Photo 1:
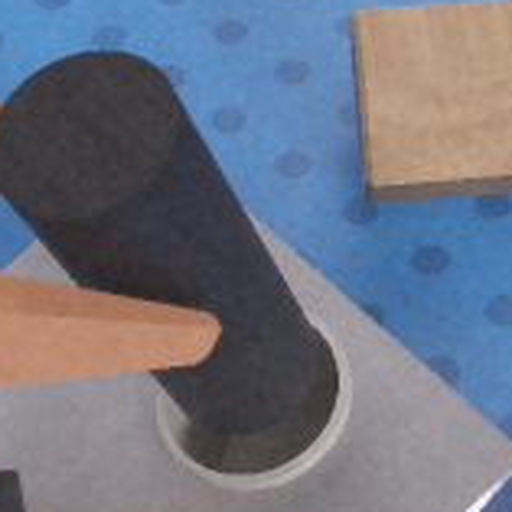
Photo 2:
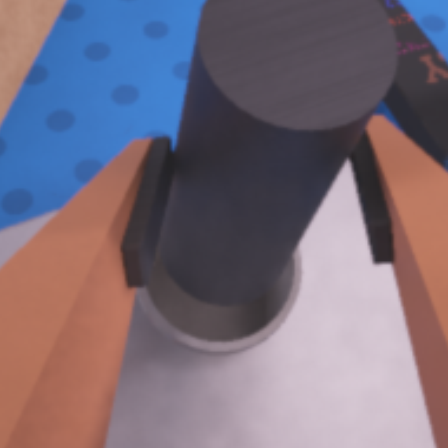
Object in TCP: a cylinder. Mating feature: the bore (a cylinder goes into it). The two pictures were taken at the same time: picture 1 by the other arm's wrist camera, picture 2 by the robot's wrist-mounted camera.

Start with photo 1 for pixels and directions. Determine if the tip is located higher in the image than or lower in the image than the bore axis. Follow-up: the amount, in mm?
Higher, 0.6 mm
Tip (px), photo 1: (244, 364)
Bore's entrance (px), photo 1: (251, 390)
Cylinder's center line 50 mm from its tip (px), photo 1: (127, 196)
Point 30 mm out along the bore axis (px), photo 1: (189, 304)
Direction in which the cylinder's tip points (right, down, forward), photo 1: [0.17, 0.48, 0.86]
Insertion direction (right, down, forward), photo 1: [0.17, 0.48, 0.86]
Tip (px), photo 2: (224, 238)
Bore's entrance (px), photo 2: (219, 262)
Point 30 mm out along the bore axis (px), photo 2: (244, 198)
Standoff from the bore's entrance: 8.2 mm
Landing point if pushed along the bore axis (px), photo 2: (219, 254)
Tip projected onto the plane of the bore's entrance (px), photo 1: (259, 385)
